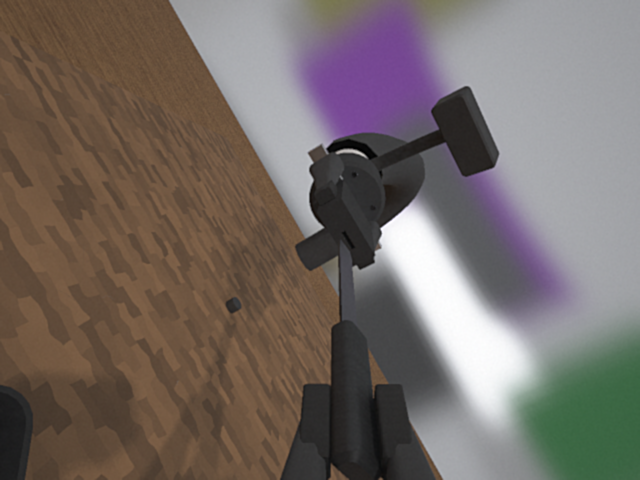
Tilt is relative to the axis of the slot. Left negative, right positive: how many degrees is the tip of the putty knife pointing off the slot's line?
-3°

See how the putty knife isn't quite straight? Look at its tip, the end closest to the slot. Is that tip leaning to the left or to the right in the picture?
Left

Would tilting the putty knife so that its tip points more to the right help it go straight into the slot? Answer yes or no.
yes

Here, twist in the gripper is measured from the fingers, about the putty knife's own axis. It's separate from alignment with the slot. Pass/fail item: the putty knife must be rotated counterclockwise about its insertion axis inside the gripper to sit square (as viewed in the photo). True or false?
False

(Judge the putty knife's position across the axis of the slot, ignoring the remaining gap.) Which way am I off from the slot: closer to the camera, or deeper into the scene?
Closer to the camera.

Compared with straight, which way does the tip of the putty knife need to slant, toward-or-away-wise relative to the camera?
Away from the camera

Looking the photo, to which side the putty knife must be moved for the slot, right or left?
Right

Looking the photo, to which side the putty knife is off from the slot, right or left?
Left
